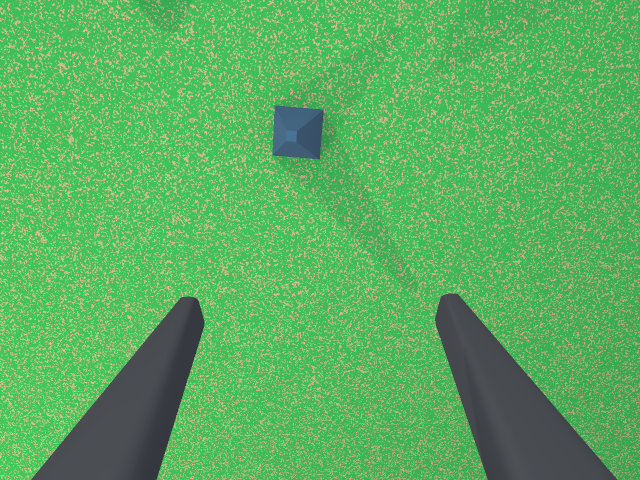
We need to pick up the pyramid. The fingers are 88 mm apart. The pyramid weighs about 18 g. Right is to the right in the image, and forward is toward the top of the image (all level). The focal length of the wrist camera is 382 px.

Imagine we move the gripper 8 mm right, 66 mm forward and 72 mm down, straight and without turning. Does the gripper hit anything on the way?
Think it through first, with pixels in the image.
Path of the gripper's tip: (319, 309) to (335, 122)
Height above the table: 115 mm to 43 mm
Nothing is in the way.
Answer: No

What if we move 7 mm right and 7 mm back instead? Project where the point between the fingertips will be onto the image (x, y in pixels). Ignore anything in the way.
(338, 324)

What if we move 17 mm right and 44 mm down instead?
(355, 266)

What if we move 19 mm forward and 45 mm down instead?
(319, 227)

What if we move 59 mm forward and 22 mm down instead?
(319, 144)

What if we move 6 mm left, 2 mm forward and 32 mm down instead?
(305, 272)

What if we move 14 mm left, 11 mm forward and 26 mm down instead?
(286, 257)

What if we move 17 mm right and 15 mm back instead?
(364, 344)

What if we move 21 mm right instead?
(374, 309)
